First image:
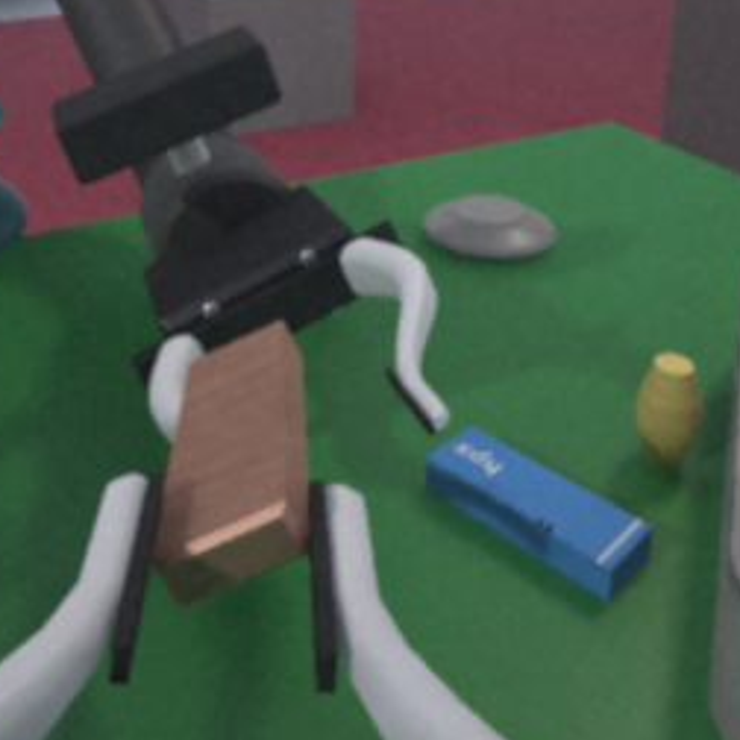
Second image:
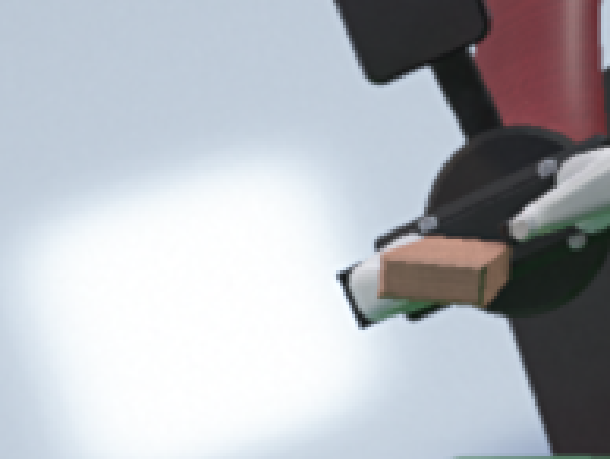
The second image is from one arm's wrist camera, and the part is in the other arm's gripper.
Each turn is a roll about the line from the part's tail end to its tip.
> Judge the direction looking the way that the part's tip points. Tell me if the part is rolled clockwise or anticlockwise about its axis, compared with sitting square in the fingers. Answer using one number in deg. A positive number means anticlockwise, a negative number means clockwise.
29
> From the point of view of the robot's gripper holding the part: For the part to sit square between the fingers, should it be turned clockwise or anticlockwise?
Clockwise
